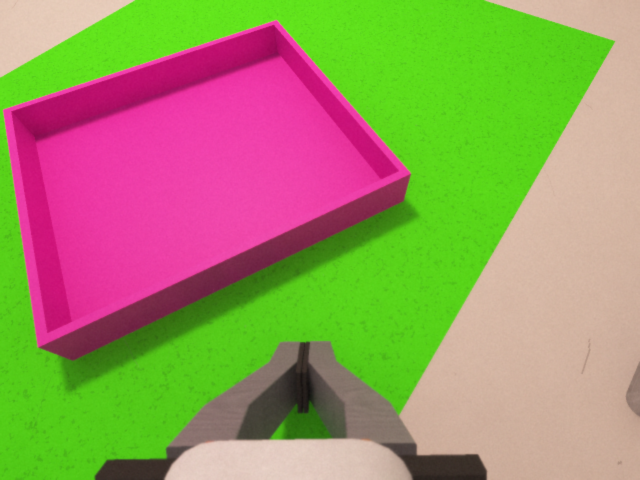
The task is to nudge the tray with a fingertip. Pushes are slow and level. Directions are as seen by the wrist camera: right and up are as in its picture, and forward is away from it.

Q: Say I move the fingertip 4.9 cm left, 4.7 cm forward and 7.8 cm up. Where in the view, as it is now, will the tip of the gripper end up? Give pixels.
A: [216, 183]

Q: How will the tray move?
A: It slides along with almost no turn.
